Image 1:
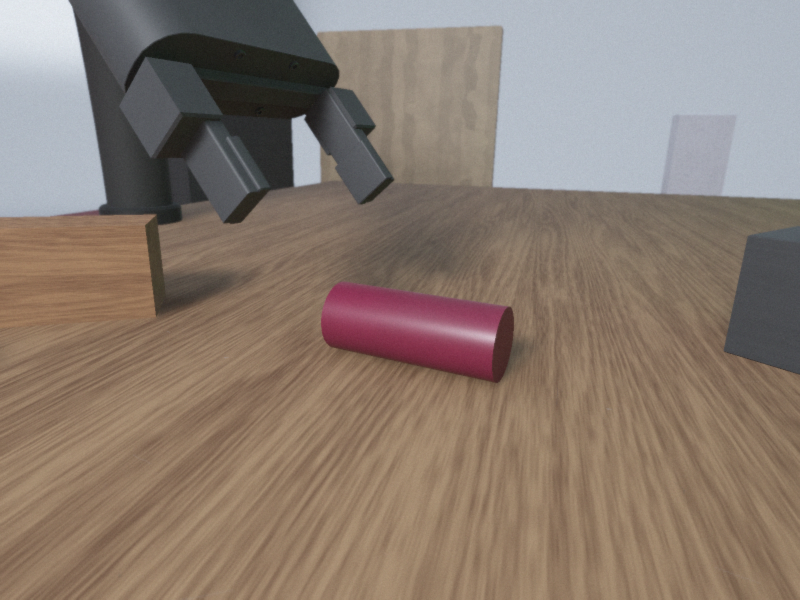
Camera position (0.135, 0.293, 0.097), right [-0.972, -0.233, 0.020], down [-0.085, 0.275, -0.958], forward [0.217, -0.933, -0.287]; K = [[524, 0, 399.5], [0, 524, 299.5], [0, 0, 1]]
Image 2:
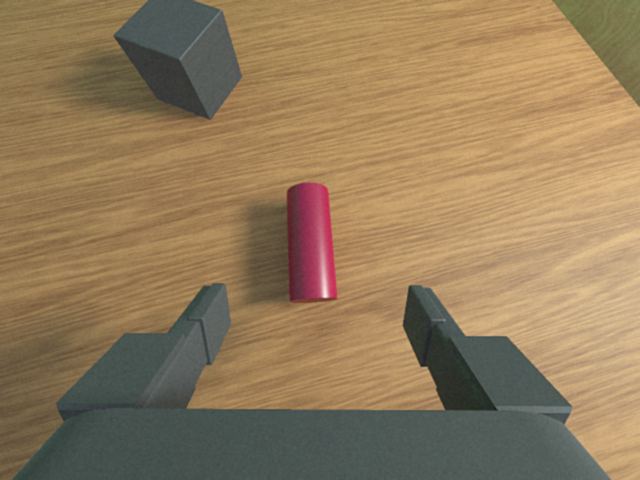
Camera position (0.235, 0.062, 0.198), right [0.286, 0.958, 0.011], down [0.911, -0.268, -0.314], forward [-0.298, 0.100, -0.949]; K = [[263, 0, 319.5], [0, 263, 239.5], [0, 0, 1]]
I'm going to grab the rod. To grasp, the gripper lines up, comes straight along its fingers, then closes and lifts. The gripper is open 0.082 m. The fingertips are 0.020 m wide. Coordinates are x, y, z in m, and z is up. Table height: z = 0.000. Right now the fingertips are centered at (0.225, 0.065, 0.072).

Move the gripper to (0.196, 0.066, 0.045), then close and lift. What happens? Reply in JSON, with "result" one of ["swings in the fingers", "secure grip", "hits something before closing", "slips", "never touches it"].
{"result": "never touches it"}
